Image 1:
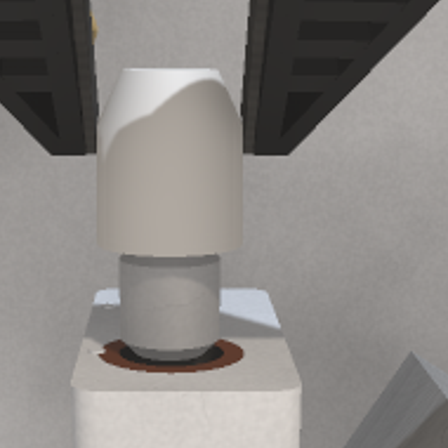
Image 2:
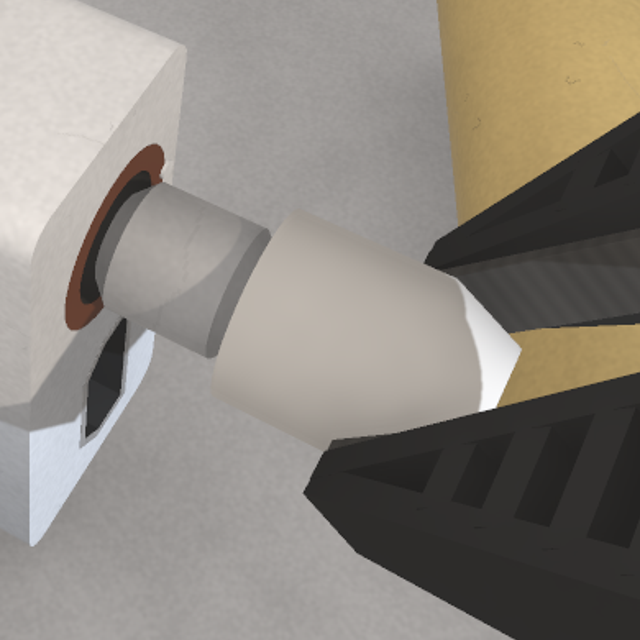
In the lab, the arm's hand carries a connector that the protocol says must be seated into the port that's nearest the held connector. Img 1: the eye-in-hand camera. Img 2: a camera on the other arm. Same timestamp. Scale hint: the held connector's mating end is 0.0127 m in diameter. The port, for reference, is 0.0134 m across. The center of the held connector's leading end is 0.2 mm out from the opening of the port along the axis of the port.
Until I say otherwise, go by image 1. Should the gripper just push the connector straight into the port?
Yes. It's lined up and straight, so slide it straight in.
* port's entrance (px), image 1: (171, 352)
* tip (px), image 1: (169, 351)
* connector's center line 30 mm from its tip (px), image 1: (169, 115)
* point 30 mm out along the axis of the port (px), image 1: (171, 116)
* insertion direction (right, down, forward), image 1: [0.00, 0.98, 0.20]
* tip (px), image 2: (118, 237)
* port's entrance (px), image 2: (116, 237)
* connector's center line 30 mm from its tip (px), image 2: (429, 383)
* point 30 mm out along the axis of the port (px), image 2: (426, 384)
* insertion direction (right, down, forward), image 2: [-0.86, -0.39, 0.33]
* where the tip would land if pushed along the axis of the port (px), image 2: (116, 236)
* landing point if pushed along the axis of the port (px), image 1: (169, 352)
